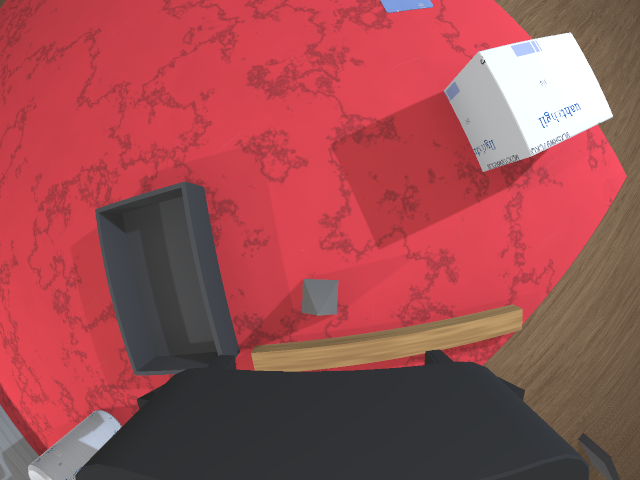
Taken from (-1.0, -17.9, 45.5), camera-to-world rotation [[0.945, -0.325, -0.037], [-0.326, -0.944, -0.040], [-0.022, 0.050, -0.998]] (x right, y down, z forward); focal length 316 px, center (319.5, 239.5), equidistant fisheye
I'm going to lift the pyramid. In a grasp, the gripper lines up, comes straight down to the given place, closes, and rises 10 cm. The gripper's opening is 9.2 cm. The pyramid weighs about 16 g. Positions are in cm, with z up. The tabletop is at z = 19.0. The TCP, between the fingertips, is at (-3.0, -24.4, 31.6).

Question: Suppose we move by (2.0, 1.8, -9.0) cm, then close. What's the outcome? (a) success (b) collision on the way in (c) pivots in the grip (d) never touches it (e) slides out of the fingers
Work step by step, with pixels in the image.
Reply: Open fingertips: (285, 285) and (408, 281)
Their height above the table: 3.6 cm
Way in: clear.
Between the pads: nothing. They close 0.6 cm to the side of it.
Answer: d
